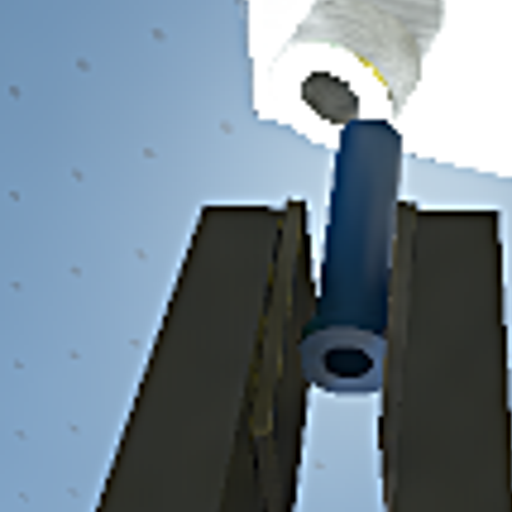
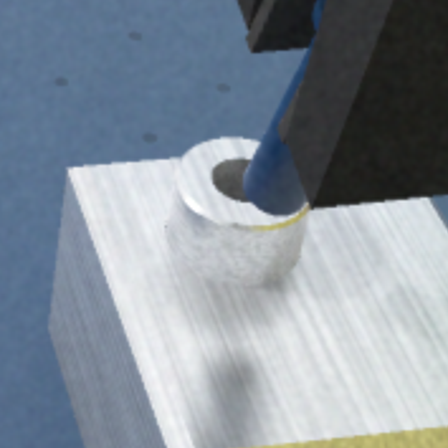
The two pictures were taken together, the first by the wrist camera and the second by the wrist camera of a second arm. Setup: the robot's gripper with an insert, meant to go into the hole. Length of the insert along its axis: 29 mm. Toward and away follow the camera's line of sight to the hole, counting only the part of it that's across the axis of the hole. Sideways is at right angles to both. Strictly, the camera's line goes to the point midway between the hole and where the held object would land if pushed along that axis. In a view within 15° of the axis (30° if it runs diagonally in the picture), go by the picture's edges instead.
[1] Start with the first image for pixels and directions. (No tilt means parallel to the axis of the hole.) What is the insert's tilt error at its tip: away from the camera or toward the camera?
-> The tip is off by 9° away from the camera.
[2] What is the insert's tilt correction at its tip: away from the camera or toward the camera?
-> The tip needs 9° toward the camera.
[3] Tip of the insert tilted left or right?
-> Left
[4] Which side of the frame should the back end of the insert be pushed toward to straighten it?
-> Left
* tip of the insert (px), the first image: [371, 141]
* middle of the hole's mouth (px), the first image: [329, 98]
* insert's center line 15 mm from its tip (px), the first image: [359, 246]
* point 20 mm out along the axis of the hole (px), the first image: [245, 223]
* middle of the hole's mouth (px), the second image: [244, 180]
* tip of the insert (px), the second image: [275, 187]
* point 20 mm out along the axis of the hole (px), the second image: [277, 24]
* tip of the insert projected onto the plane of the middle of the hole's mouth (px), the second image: [266, 224]
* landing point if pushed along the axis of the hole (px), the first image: [389, 111]
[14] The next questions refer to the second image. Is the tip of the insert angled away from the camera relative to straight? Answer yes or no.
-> yes
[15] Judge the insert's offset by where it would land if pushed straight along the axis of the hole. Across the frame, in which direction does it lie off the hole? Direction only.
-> right
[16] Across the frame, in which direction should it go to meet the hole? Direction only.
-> left
